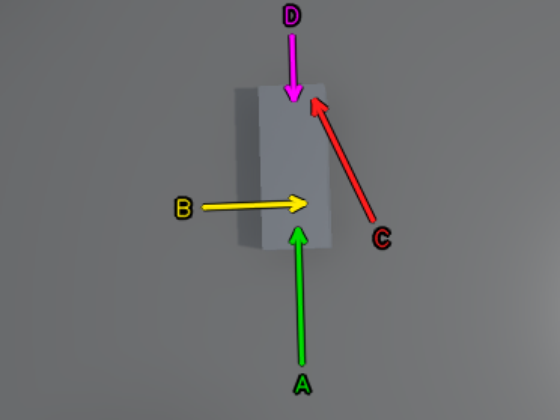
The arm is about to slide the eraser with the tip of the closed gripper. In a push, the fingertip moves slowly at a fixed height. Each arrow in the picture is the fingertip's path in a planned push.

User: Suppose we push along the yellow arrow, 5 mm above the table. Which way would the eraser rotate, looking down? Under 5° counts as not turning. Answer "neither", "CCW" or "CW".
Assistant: CCW
